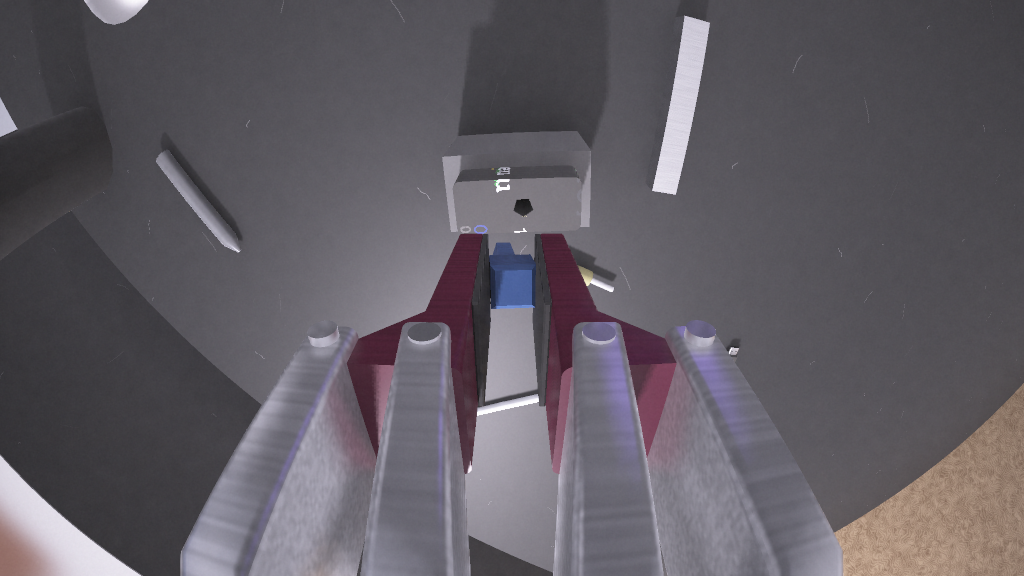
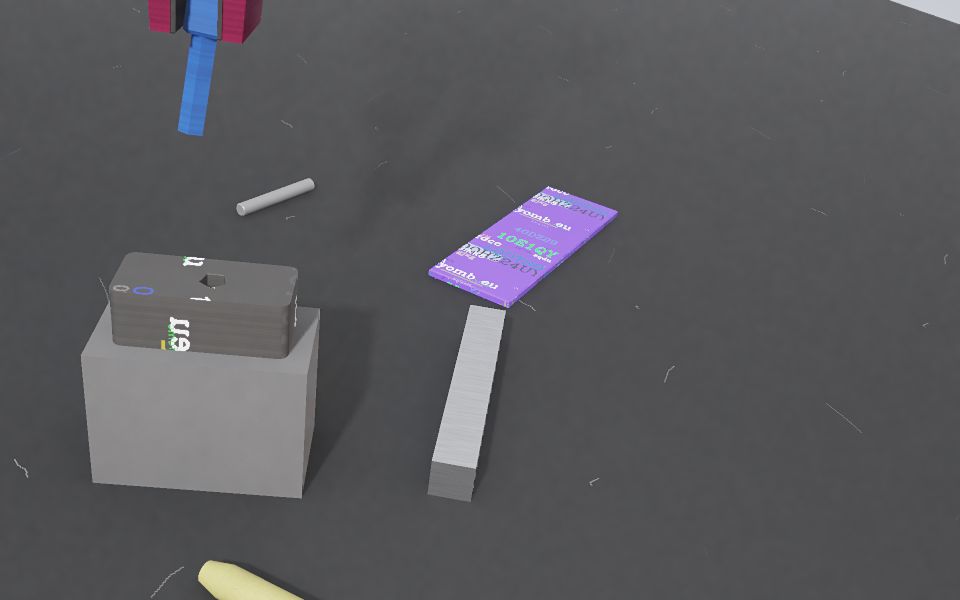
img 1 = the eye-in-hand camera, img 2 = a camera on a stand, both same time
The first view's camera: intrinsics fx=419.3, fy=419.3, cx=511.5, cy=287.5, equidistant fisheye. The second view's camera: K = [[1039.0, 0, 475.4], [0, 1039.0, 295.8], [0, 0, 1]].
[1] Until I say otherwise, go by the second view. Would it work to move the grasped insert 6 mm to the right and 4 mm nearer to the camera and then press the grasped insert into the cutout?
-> Not yet. Swing the grasped insert's back end 9.2° to the left and 13.1° nearer to the camera, pivoting on its leading end. Roll it 2.8° anticlockwise, as seen from its back end. Then make that move, and guide it straight in.
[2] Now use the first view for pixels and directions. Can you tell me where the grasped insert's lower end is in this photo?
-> (503, 251)
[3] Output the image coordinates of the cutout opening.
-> (523, 207)
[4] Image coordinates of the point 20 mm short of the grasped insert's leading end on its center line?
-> (507, 267)
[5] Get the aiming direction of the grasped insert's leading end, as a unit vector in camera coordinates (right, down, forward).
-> [-0.08, -0.29, 0.95]
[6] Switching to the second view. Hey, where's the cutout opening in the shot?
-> (213, 280)
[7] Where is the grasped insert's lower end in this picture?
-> (191, 132)
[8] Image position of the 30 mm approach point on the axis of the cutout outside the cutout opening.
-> (212, 189)
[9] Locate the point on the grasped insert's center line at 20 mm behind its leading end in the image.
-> (201, 60)
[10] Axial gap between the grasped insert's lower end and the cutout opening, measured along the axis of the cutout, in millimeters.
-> 45 mm
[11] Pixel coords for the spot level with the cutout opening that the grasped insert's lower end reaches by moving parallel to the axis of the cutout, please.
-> (194, 273)
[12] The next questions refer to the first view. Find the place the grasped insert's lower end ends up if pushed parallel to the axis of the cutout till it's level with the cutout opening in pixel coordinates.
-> (507, 201)
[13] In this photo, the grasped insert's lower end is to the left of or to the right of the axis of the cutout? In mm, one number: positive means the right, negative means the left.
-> -6
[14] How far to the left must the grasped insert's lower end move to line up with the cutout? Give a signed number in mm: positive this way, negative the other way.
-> -6
